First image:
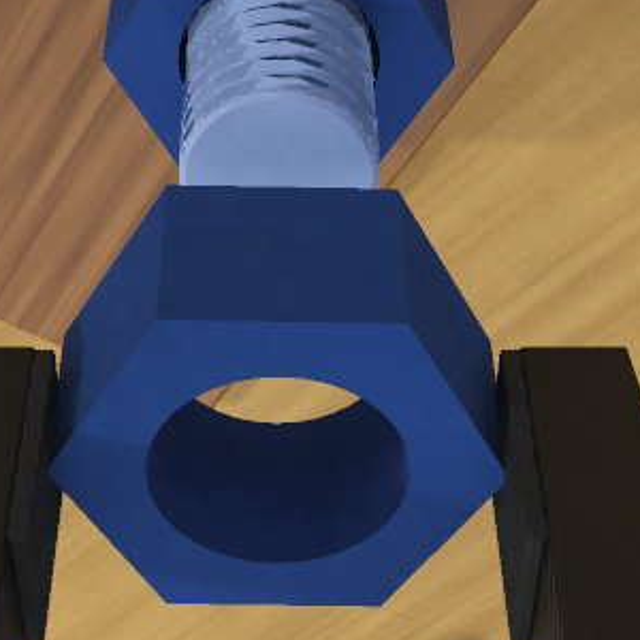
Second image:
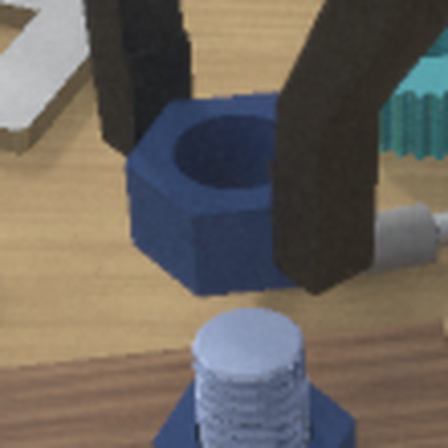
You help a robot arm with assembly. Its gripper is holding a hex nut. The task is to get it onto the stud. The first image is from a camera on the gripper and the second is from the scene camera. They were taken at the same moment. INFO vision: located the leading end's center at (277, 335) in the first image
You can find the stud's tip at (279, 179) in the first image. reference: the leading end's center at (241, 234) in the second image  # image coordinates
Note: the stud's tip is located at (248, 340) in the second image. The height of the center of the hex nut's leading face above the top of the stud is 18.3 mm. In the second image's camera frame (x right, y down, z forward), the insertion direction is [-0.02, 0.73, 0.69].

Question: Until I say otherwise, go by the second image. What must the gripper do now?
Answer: It's lined up and straight, so slide it straight on.
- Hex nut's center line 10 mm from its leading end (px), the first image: (277, 435)
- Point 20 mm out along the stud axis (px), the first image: (279, 351)
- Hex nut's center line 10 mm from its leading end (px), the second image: (237, 173)
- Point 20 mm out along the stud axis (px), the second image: (241, 225)
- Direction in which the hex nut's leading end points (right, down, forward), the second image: [-0.02, 0.73, 0.69]
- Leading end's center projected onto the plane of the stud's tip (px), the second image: (248, 340)
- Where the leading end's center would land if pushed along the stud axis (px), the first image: (277, 179)
